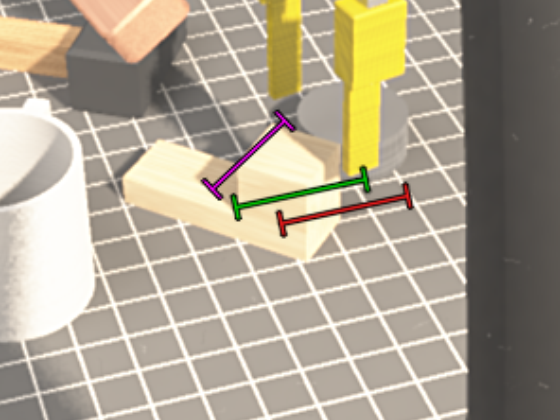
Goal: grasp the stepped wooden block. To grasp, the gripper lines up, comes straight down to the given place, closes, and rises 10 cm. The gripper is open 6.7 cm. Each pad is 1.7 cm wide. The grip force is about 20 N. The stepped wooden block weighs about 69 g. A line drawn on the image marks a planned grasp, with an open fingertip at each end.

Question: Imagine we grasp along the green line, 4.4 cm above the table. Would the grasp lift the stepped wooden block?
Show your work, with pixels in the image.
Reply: Open fingertips: [235, 207] and [365, 179]
Way in: clear.
The fingers overlap it by 0.5 cm from their tips.
They meet a corner or a slope.
That's too steep for friction to hold.
Answer: No
